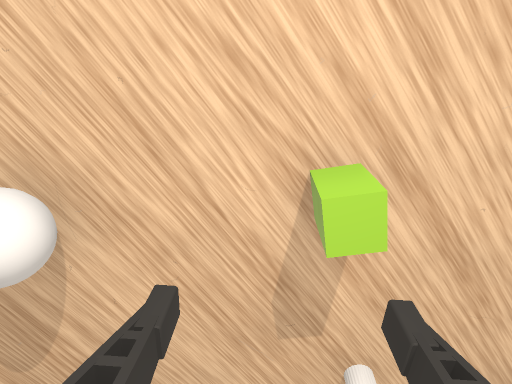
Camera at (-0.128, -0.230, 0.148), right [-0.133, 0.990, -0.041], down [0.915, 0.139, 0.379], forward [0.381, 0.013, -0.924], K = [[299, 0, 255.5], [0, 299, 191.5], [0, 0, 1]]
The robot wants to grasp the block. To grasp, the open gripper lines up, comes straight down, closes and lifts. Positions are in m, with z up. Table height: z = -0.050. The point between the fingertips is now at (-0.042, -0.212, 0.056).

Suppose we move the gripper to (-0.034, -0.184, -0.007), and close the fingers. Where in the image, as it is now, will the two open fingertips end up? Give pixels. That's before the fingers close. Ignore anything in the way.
(253, 243) and (388, 251)

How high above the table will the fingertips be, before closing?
0.043 m

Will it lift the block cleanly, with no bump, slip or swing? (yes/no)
yes

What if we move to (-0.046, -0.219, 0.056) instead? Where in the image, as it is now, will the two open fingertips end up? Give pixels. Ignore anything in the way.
(162, 290) and (369, 303)

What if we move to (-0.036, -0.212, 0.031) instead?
(193, 275) and (361, 286)

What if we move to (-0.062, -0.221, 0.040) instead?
(170, 235) and (363, 246)

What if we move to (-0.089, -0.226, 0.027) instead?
(170, 164) and (362, 175)

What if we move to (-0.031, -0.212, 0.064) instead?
(172, 339) and (383, 353)

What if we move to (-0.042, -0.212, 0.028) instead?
(195, 259) and (363, 269)

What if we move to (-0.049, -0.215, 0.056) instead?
(172, 286) and (381, 300)

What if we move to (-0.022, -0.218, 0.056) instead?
(164, 336) and (356, 349)
